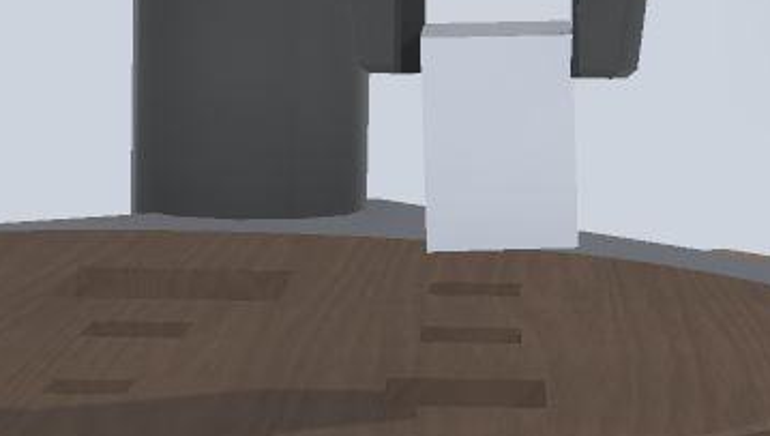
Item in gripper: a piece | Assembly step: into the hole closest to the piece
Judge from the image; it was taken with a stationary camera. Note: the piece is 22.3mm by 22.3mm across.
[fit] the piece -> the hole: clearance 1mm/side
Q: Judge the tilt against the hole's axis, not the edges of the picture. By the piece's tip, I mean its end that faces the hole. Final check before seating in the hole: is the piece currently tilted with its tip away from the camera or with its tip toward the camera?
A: It is tilted with its tip 2.6° away from the camera.
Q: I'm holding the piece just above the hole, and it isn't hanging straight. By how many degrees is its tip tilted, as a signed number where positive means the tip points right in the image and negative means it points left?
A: 3.0°
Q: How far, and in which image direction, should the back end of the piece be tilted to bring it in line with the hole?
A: 3.0° to the right
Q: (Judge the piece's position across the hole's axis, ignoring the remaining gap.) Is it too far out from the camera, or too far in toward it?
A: Too far out from the camera, 4.1 mm.
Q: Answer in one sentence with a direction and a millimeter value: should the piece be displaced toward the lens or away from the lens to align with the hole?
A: It should be displaced 4.1 mm toward the lens.
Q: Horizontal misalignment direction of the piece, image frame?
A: right
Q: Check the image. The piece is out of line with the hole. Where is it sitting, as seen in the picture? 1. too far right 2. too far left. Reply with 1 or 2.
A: 1
